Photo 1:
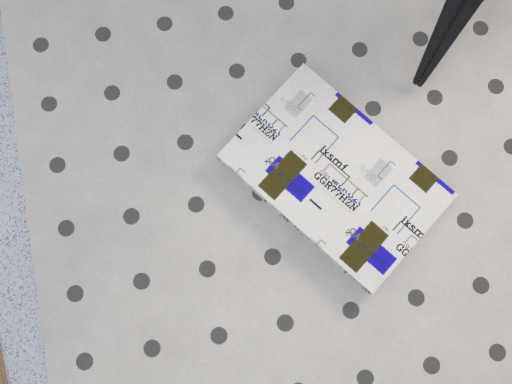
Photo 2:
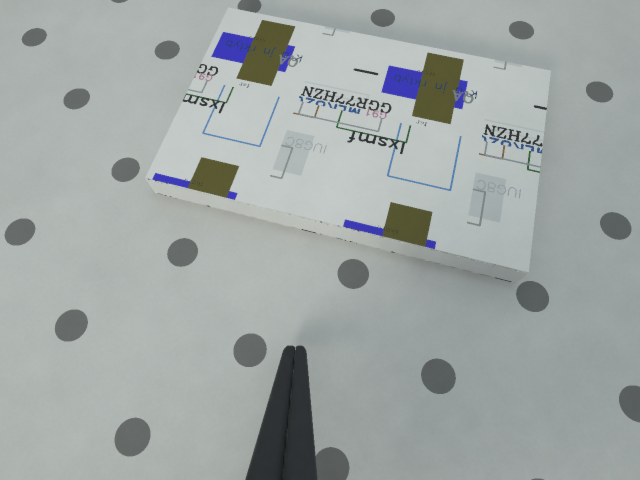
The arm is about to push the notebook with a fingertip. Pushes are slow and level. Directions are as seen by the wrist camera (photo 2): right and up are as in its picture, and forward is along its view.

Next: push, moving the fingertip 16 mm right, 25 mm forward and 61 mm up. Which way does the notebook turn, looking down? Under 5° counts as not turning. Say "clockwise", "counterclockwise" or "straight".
straight

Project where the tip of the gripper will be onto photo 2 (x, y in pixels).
(342, 166)

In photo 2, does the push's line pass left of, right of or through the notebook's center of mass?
Through it
